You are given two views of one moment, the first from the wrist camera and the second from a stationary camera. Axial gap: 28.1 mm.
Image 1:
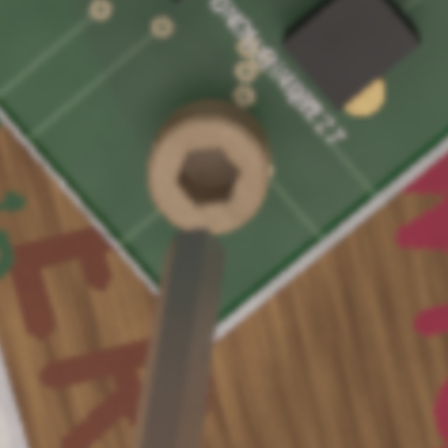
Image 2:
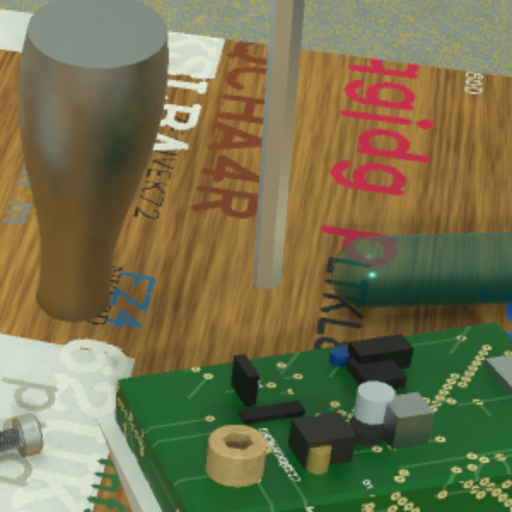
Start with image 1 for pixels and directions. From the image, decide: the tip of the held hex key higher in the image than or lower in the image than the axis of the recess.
higher

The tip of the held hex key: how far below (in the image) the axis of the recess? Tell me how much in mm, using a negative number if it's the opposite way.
-2.0

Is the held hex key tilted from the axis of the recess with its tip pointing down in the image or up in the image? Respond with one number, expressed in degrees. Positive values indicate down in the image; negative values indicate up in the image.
-8
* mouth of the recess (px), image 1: x=207, y=176
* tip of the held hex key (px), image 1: x=195, y=251
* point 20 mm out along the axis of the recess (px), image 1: x=191, y=248
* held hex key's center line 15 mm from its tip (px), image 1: x=180, y=349
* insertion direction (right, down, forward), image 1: [0.00, -0.20, 0.98]
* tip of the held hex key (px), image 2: x=266, y=282
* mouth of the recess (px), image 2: x=238, y=440
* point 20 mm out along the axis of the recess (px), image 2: x=251, y=334
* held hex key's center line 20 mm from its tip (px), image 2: x=275, y=166
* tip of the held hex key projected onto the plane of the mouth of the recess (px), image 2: x=247, y=434
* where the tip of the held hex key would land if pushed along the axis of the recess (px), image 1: x=217, y=150

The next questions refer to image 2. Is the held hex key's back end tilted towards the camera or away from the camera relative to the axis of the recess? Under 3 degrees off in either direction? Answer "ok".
towards

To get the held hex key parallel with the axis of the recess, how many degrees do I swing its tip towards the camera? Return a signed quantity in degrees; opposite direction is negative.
8
